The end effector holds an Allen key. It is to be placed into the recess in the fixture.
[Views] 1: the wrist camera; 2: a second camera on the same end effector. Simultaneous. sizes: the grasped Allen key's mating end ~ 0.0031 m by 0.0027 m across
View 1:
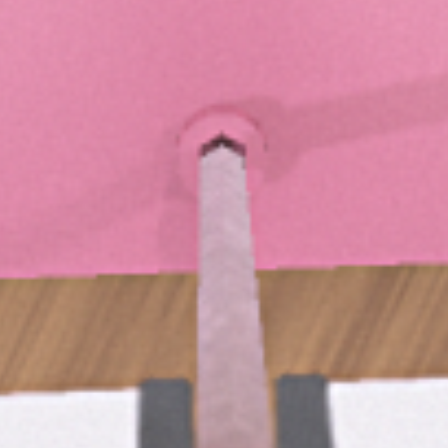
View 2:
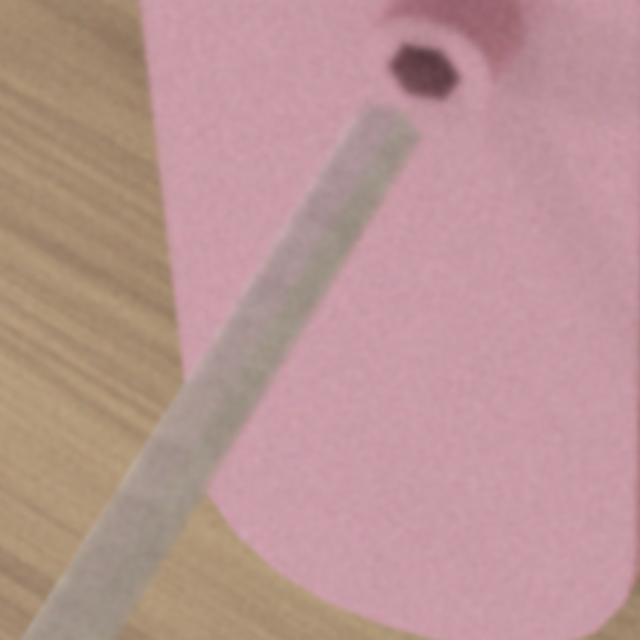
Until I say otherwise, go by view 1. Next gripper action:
It's lined up and straight, so guide it straight in.
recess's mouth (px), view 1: (222, 159)
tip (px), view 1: (222, 170)
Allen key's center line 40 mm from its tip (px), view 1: (230, 362)
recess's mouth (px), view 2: (424, 72)
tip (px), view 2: (388, 127)
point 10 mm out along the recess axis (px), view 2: (332, 220)
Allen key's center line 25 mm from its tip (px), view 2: (136, 530)
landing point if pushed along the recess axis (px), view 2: (422, 72)
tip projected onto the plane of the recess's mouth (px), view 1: (222, 158)
